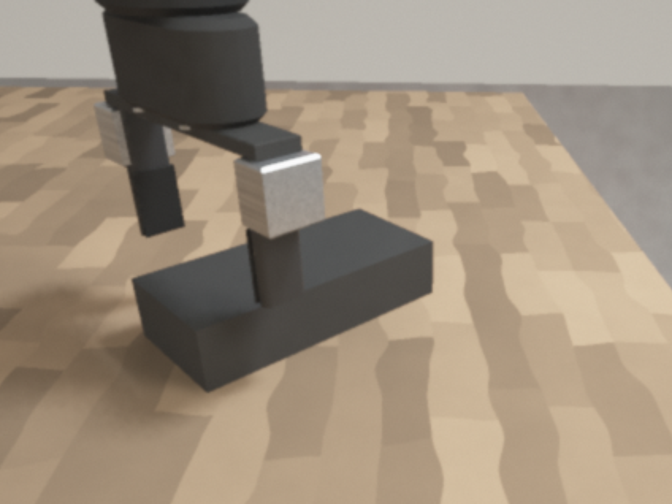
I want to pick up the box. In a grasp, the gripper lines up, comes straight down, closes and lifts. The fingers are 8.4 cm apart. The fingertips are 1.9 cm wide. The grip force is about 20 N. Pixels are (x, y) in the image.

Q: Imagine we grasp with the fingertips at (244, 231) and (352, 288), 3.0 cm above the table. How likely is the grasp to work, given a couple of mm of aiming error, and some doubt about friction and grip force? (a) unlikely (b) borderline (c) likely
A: b
